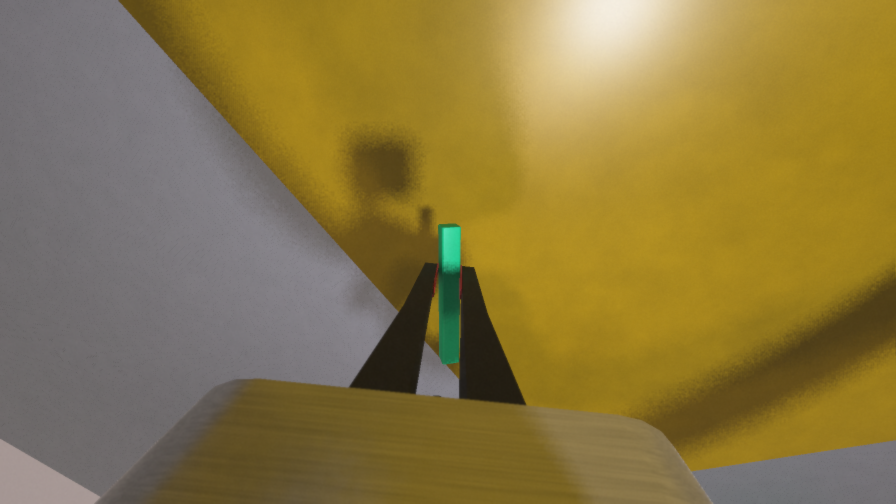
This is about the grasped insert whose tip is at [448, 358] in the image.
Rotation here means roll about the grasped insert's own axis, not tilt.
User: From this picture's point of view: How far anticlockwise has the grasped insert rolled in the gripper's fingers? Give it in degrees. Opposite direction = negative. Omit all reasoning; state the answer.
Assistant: 16.8

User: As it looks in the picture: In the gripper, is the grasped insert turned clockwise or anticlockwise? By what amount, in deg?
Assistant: 16.8 degrees anticlockwise

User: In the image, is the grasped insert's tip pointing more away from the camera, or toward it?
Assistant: away

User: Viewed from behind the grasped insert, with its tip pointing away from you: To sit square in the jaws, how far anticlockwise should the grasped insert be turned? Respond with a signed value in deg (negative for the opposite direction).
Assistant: -16.8
